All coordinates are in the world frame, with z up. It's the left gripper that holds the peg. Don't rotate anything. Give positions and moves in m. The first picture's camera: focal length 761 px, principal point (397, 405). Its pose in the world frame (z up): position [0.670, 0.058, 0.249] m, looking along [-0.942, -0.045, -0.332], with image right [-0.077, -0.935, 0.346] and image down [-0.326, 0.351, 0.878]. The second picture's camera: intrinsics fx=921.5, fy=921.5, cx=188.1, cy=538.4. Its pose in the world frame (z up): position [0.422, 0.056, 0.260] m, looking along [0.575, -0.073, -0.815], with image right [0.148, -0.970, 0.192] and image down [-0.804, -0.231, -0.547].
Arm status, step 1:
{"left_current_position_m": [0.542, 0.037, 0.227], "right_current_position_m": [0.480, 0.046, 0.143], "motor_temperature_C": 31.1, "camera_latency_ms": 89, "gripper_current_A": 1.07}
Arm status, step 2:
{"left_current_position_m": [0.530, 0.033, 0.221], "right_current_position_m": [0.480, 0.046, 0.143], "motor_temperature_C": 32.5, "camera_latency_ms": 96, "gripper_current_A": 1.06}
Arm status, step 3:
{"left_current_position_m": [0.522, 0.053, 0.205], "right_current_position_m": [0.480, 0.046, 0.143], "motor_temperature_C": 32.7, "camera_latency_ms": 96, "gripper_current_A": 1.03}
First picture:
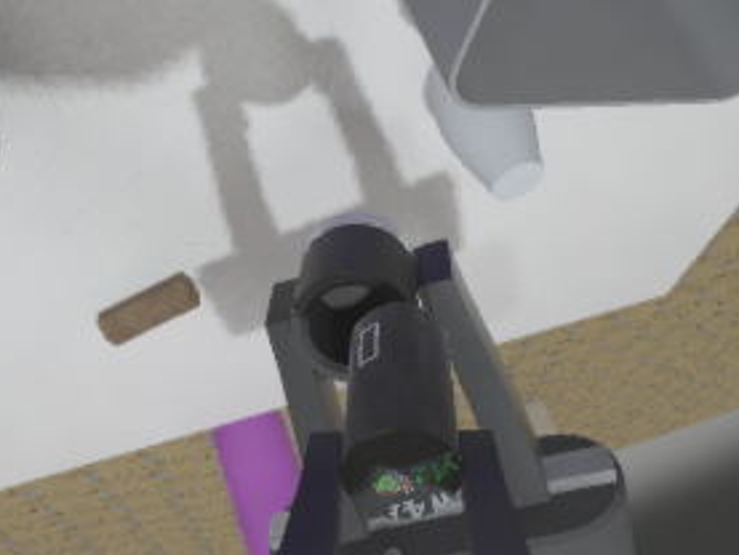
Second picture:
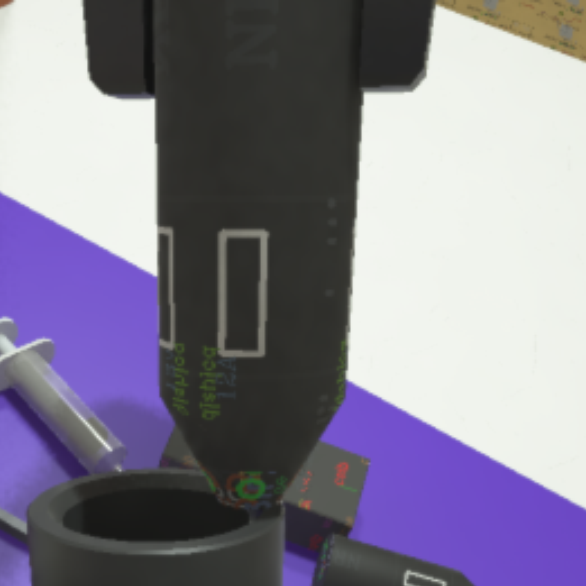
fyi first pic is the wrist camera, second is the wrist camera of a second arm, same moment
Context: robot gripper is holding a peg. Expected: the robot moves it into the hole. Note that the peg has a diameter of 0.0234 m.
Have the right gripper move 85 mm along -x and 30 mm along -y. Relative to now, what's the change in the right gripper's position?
[-0.085, -0.030, 0.000]

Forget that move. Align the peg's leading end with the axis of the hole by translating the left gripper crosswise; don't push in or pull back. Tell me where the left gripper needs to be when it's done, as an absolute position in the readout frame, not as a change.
[0.519, 0.065, 0.203]
